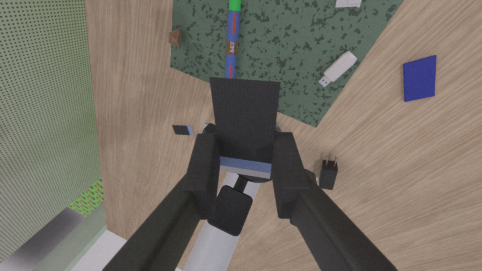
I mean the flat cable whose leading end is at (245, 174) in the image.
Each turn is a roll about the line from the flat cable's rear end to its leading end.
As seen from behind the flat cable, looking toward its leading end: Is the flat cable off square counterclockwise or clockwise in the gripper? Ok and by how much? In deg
13° clockwise
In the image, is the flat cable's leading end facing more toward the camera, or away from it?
away
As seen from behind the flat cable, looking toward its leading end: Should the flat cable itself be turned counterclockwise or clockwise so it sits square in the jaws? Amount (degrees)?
13° counterclockwise
